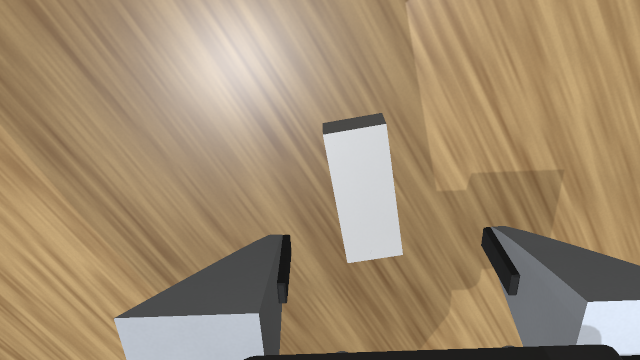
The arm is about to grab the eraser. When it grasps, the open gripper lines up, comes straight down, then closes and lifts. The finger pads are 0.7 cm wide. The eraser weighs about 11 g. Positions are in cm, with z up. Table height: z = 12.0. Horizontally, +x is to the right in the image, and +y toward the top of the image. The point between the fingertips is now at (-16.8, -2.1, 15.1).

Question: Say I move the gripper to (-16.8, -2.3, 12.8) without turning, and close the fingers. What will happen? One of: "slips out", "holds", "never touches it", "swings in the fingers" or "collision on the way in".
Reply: holds
